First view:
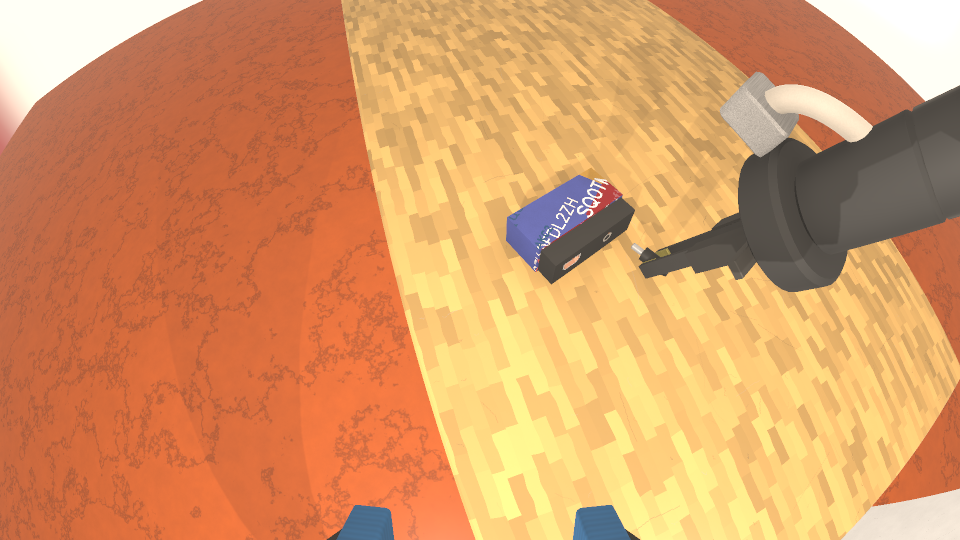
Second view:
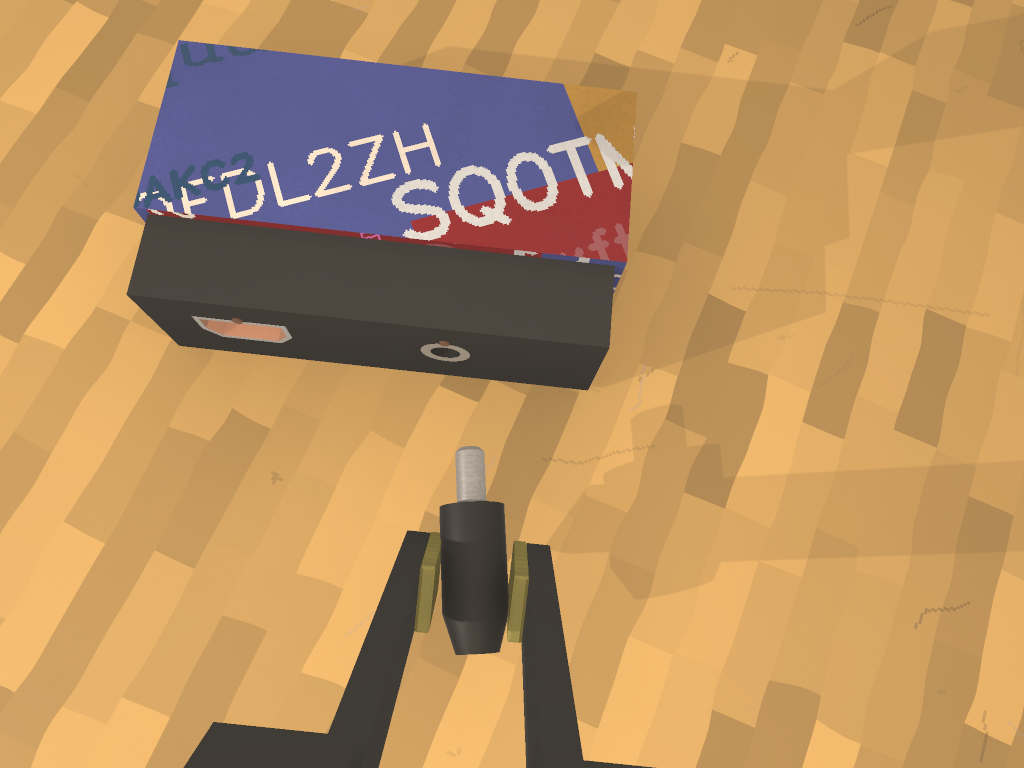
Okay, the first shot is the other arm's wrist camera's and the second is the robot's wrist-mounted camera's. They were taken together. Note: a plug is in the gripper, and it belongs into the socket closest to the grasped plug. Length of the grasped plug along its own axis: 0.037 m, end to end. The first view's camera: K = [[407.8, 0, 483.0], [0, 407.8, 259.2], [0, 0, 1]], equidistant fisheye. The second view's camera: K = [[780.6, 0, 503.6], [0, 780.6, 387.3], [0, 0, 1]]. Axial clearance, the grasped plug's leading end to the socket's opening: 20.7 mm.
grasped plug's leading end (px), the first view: (632, 245)
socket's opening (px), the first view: (607, 237)
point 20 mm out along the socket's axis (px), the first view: (624, 253)
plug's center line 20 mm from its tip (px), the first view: (651, 259)
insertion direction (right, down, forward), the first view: [-0.59, -0.68, 0.44]
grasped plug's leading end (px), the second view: (469, 448)
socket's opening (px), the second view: (445, 352)
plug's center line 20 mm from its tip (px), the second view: (473, 555)
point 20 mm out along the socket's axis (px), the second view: (433, 447)
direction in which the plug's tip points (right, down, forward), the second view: [-0.05, -0.96, 0.28]
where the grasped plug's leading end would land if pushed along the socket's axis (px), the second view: (481, 346)
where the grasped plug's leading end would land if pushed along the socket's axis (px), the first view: (614, 228)
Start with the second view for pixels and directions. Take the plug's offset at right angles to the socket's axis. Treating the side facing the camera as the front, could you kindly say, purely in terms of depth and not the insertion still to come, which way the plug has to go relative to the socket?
Toward the back
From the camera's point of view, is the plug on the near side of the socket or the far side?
The near side.
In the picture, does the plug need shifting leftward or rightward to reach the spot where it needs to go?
It needs shifting leftward.
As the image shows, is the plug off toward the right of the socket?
Yes
